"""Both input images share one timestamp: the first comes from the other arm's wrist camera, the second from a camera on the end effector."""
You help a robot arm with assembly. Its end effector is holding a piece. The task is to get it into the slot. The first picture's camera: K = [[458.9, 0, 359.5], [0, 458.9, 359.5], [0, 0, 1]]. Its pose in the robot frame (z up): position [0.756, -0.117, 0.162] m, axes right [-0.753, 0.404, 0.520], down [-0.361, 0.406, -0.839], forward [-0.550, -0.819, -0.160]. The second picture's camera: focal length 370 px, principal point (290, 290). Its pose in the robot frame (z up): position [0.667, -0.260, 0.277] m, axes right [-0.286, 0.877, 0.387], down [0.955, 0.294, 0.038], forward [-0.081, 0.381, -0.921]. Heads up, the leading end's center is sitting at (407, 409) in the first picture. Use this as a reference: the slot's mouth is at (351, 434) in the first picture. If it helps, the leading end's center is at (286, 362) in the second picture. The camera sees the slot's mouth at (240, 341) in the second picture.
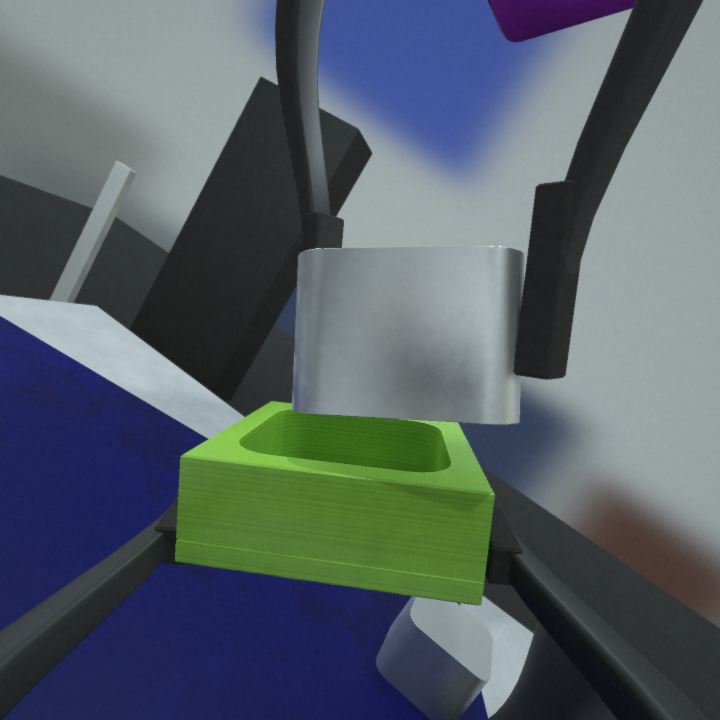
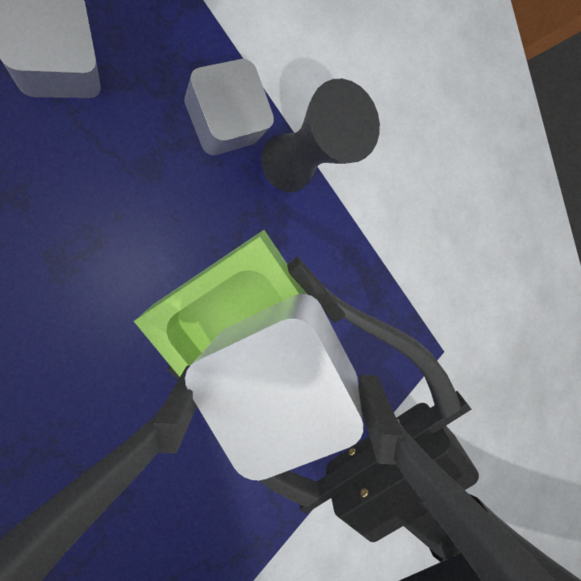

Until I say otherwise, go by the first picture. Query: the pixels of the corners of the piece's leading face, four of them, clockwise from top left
(280, 412), (336, 399), (498, 407), (526, 426)

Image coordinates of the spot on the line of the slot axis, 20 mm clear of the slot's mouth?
(358, 361)

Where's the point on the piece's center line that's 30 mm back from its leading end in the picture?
(412, 284)

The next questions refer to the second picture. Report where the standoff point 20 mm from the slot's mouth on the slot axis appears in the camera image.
(233, 363)

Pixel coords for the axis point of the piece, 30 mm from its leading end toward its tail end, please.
(274, 400)

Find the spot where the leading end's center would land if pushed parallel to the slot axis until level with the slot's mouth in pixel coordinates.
(286, 350)

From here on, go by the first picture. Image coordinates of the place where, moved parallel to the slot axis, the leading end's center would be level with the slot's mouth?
(403, 455)

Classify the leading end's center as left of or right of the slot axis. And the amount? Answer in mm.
right, 13.6 mm

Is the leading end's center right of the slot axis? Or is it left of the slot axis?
right

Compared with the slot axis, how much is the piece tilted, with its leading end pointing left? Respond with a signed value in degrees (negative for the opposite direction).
-3.3

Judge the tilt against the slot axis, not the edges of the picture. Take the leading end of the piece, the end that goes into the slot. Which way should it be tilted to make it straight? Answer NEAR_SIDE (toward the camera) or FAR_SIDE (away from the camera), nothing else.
FAR_SIDE

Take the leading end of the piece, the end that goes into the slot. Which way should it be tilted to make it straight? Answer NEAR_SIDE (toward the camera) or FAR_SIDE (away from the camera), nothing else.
FAR_SIDE

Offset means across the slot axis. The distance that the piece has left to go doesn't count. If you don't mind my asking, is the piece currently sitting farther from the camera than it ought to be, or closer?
closer

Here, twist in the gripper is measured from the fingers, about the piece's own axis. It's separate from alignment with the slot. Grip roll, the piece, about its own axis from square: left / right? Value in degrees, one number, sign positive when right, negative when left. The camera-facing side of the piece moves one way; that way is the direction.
31.0

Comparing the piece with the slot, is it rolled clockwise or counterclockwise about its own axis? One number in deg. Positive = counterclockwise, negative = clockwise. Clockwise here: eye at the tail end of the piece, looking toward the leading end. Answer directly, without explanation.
-5.5

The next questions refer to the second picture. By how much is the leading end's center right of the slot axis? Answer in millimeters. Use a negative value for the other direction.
20.0

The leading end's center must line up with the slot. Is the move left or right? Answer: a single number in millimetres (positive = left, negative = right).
20.0
